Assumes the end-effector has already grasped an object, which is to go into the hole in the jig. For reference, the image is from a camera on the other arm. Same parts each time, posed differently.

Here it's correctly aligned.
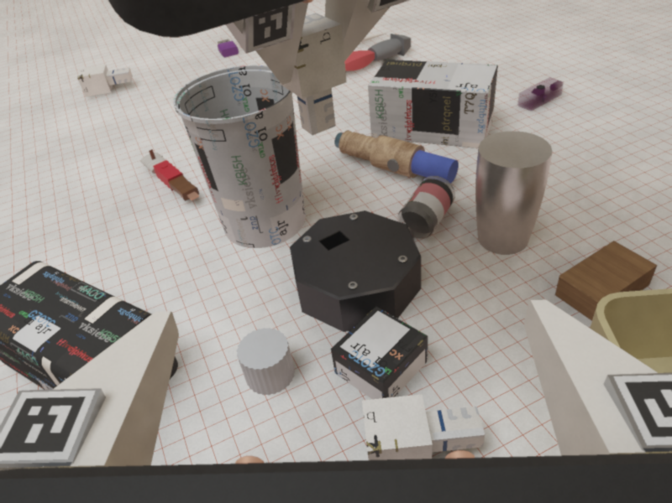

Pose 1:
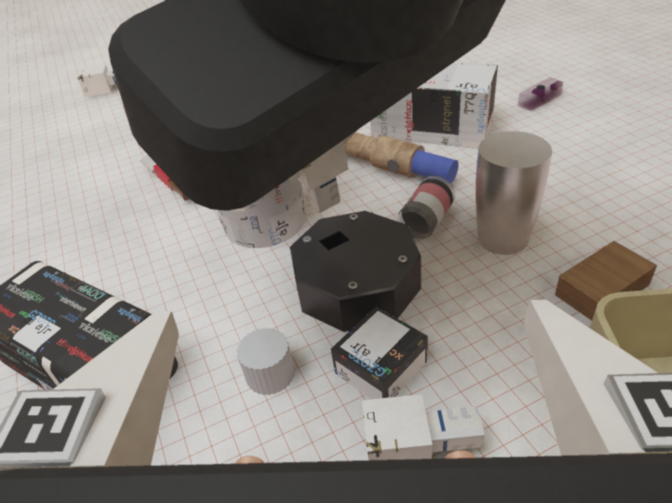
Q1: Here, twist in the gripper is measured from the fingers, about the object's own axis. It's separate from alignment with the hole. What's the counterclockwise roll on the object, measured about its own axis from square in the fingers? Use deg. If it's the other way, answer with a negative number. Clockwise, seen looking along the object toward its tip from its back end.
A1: -10
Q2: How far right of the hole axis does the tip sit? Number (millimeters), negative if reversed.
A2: -2
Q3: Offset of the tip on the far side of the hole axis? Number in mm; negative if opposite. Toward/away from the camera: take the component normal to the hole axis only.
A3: 0
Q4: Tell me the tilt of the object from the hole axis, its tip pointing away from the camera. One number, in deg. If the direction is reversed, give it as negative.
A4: 5
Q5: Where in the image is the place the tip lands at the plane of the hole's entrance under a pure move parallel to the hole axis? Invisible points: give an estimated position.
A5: (331, 241)

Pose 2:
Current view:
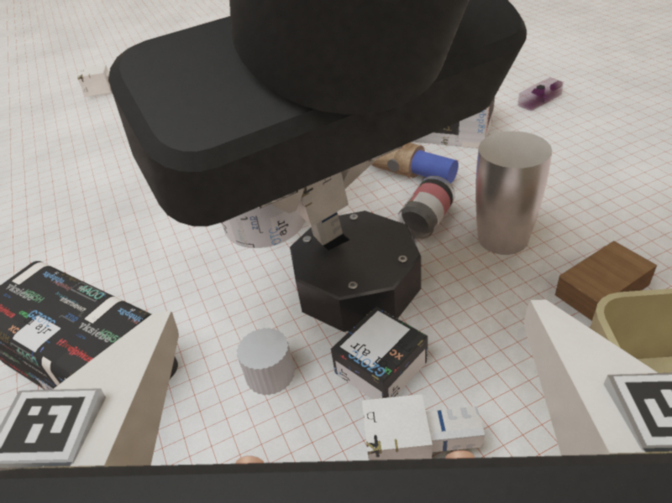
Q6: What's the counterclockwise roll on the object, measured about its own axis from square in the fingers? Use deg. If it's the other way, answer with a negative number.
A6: 0
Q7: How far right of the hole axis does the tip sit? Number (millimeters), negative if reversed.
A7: -2
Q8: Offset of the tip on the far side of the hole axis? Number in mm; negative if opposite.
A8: -1
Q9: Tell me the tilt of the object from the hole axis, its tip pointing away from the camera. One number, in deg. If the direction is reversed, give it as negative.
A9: 5
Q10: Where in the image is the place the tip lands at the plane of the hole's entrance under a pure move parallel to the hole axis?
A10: (329, 242)

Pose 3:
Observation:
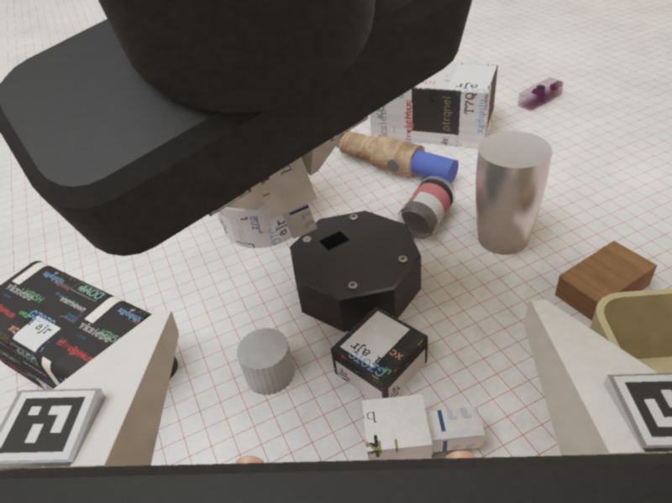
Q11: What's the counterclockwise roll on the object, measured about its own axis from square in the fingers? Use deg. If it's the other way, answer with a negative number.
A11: -15
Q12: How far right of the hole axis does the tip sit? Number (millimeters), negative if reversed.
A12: -13
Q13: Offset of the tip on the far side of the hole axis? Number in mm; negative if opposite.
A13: -15
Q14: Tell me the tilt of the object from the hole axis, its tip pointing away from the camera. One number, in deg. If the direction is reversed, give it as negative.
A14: 4
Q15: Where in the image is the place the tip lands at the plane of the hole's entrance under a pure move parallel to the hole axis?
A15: (309, 264)

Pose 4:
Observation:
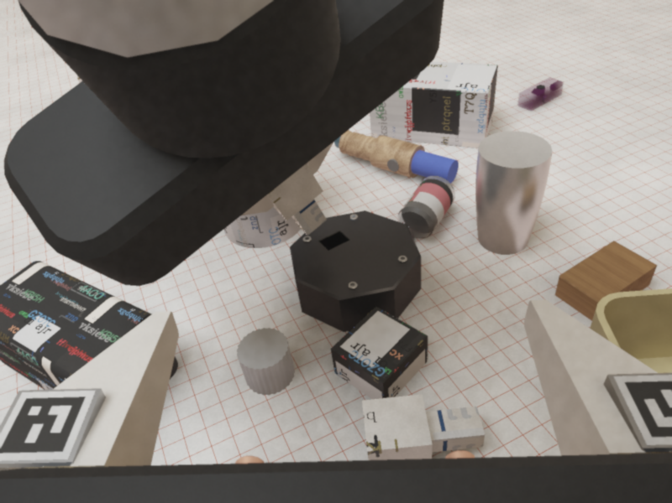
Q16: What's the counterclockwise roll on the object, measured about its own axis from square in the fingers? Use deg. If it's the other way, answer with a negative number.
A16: 0
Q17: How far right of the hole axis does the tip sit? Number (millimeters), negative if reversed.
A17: -9
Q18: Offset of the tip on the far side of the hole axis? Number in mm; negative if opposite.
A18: -6
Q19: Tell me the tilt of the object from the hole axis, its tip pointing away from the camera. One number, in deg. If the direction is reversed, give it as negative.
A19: 9
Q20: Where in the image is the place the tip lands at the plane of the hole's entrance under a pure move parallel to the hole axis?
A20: (317, 251)

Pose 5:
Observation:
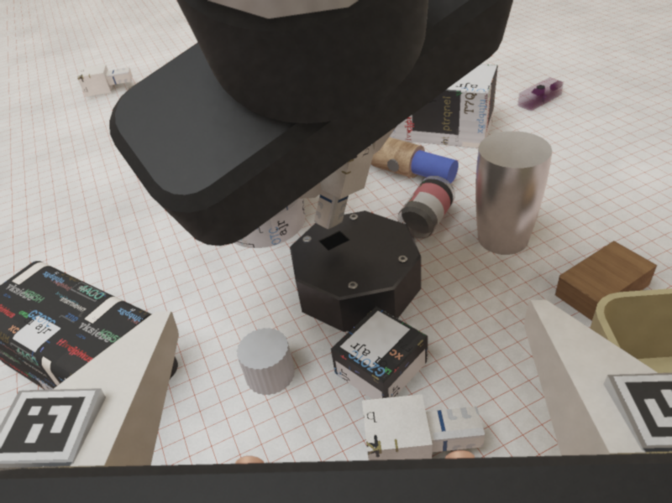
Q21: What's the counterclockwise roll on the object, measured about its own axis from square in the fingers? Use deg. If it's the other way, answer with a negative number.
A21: 24
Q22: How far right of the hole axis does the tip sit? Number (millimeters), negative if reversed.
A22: -2
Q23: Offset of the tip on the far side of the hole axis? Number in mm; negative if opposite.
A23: -1
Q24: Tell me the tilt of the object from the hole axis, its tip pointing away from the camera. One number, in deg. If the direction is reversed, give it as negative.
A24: -9
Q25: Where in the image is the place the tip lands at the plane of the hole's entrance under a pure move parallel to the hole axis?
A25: (330, 242)

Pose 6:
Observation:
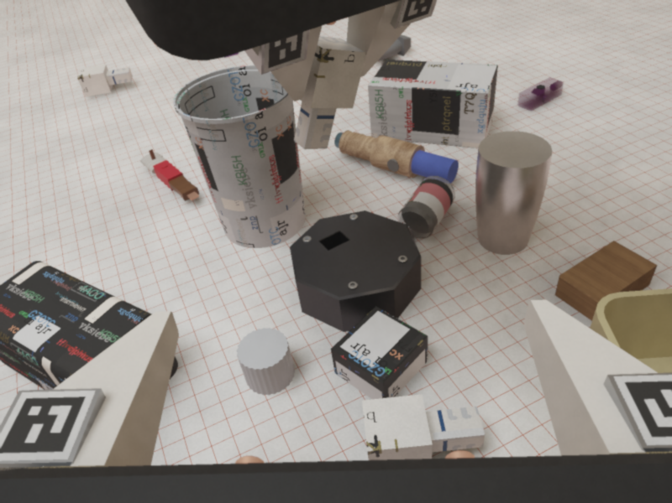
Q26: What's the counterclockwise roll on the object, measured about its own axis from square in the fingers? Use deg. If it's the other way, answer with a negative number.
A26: 1
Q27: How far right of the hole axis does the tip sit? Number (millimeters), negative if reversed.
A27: -4
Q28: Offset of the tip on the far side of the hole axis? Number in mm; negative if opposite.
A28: -3
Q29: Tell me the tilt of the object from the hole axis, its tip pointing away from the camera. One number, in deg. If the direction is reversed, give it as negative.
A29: -8
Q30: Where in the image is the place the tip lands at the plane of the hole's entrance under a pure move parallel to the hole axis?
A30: (325, 245)

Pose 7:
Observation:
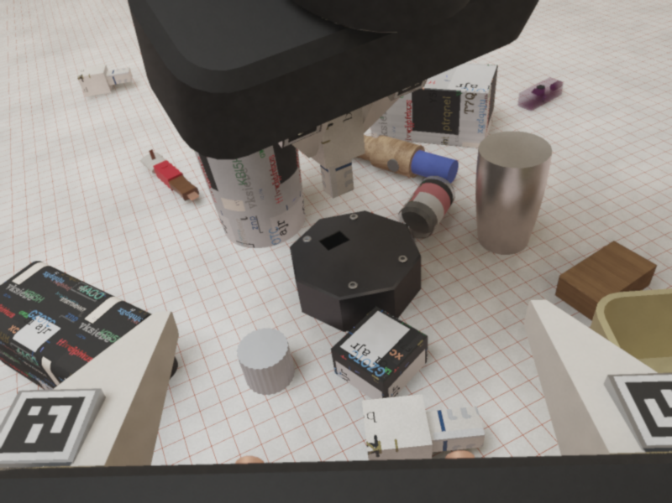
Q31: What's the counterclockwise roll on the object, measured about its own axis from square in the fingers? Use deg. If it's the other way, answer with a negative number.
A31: 0
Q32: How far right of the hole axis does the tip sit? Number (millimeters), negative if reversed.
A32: 5
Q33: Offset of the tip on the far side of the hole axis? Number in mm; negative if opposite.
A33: 3
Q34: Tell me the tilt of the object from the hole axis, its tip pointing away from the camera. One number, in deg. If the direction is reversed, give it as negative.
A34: -3
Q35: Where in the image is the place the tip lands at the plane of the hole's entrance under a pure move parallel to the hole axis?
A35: (343, 234)
